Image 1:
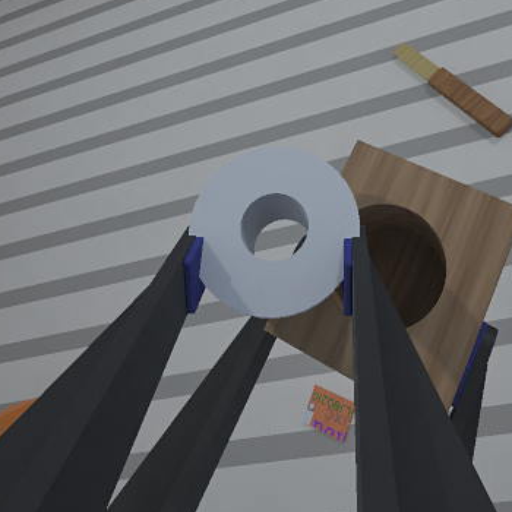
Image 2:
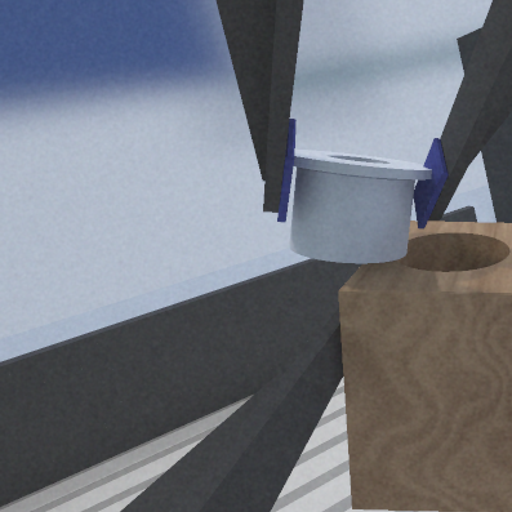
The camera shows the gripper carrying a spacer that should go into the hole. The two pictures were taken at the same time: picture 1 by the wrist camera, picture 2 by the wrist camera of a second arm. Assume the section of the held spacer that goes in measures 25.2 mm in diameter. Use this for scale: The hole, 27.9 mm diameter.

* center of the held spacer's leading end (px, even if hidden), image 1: (283, 248)
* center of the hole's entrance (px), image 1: (383, 265)
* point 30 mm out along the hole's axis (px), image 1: (368, 243)
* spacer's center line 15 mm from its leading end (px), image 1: (277, 232)
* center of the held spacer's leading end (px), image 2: (350, 248)
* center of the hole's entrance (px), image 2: (452, 250)
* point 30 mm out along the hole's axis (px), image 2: (450, 124)
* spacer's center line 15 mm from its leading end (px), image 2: (357, 182)
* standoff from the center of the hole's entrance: 2 mm
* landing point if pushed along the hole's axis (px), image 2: (350, 257)
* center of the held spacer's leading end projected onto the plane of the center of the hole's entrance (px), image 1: (286, 250)
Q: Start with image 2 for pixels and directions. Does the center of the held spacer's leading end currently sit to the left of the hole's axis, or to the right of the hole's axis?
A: left
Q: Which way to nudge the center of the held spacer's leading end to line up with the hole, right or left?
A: right
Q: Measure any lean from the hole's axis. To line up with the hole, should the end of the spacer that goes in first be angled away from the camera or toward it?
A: away
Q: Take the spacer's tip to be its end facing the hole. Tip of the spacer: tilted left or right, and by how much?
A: Left by 8°
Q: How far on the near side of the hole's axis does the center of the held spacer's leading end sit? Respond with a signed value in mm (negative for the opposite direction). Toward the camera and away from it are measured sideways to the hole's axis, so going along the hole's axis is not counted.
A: 1
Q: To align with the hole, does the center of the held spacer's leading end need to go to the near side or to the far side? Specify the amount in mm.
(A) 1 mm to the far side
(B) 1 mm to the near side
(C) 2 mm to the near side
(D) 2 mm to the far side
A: A
